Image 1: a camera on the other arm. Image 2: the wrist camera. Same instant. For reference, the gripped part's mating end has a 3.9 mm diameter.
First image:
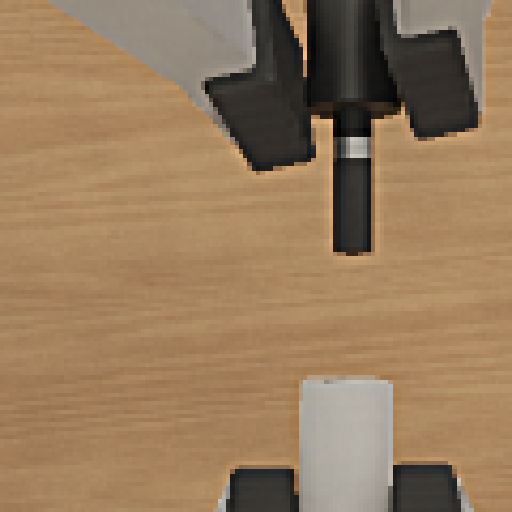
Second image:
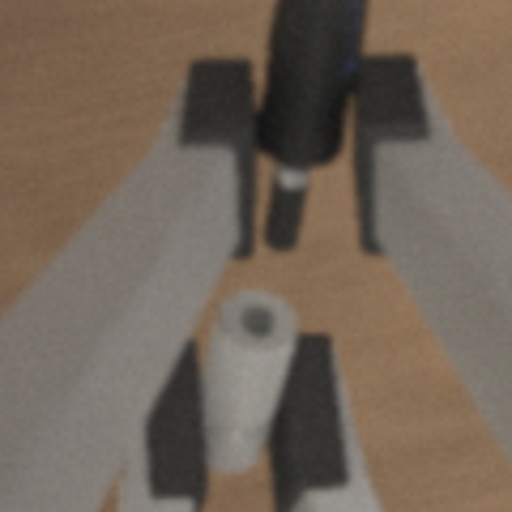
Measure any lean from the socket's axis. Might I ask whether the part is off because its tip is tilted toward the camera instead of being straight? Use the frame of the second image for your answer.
Yes
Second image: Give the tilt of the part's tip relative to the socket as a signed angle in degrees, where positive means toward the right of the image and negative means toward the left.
+4°
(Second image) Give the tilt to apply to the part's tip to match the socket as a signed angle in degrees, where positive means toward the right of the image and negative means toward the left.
-4°
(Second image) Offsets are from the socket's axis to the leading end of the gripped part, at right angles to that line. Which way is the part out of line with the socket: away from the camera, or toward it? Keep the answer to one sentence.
It is out of line away from the camera.
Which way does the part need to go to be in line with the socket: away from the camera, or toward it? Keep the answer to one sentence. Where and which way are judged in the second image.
It needs to go toward the camera.
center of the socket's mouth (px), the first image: [346, 380]
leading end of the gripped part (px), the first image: [353, 252]
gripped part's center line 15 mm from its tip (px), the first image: [352, 95]
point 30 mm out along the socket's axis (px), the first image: [351, 59]
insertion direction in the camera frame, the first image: [-0.01, 1.00, 0.07]
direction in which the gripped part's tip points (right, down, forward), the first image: [0.00, 1.00, -0.07]
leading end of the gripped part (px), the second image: [280, 239]
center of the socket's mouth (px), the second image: [257, 320]
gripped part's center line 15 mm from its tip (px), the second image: [300, 126]
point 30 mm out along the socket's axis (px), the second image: [309, 129]
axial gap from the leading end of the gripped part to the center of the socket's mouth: 12.0 mm
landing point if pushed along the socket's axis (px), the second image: [260, 311]
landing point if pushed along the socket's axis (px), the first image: [351, 379]
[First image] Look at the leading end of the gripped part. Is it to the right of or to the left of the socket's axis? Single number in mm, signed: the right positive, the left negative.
0.5
